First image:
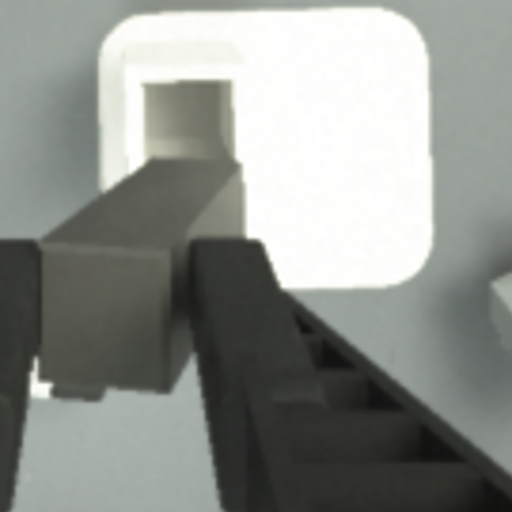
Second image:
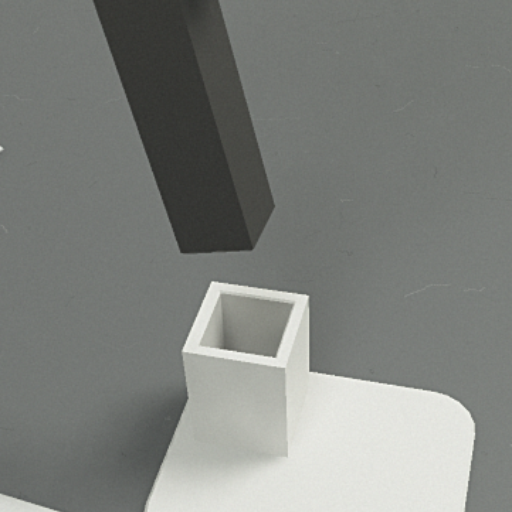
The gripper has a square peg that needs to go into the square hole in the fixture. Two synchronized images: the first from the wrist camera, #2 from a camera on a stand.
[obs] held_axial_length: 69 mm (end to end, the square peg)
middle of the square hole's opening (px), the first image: (188, 126)
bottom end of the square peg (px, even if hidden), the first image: (199, 205)
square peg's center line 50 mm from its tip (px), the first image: (135, 278)
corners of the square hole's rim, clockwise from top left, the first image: (141, 81), (233, 79), (236, 172), (143, 174)
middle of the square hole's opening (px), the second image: (246, 322)
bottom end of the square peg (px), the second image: (229, 232)
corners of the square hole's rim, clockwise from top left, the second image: (220, 291), (293, 302), (275, 356), (198, 344)
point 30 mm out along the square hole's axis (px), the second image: (240, 223)
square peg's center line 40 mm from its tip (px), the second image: (173, 52)
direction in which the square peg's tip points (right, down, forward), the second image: [0.25, 0.78, 0.57]
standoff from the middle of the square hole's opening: 32 mm
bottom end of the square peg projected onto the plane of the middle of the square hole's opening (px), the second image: (238, 340)
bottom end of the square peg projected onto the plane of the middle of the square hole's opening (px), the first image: (187, 158)
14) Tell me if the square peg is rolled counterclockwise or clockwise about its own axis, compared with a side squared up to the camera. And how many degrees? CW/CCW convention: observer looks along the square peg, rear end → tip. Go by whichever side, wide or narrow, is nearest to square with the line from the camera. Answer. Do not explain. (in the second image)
clockwise, 27°
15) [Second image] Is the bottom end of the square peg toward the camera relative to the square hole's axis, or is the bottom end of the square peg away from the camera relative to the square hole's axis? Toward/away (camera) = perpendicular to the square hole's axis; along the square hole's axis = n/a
toward
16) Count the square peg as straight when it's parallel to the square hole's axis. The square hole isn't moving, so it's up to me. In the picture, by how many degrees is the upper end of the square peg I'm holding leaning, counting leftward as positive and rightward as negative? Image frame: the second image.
11°
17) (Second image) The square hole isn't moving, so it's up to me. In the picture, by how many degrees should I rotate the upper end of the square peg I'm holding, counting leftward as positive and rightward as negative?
-11°
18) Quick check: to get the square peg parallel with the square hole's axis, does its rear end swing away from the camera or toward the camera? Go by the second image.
toward
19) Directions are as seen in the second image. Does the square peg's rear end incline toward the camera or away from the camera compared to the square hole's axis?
away
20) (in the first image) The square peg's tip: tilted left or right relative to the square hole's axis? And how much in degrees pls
right, 14°
